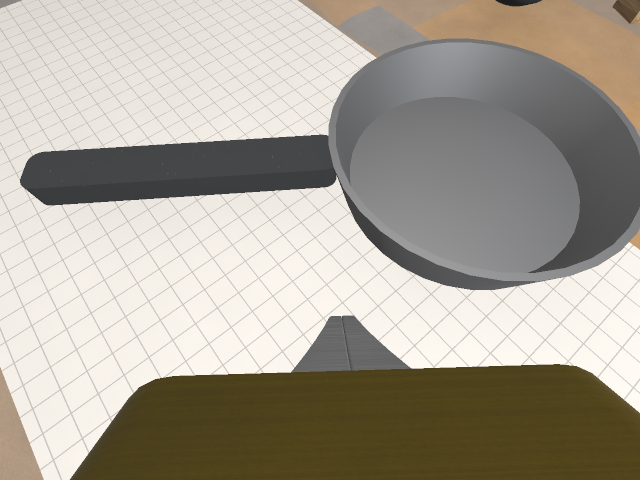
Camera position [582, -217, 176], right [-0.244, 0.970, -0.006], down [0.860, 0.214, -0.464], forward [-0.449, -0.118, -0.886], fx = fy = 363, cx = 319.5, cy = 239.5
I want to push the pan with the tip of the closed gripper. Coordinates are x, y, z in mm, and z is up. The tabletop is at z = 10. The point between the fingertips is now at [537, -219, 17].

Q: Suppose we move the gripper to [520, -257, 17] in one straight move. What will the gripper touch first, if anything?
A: Nothing

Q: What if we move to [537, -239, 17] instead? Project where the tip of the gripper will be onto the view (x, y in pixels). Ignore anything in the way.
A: [298, 308]

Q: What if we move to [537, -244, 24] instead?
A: [286, 301]
